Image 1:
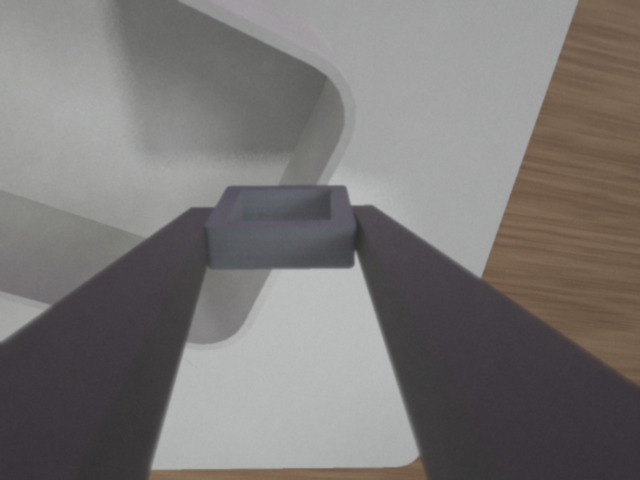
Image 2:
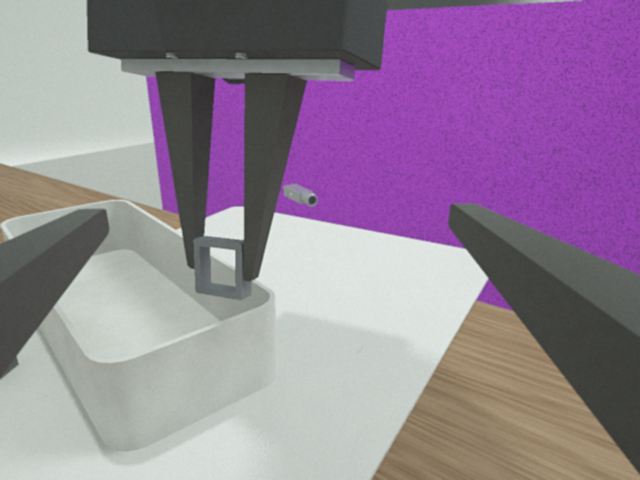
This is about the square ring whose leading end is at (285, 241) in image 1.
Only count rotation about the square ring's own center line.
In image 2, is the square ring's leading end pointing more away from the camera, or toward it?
toward
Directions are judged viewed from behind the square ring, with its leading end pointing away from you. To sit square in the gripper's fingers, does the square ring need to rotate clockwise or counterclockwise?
counterclockwise
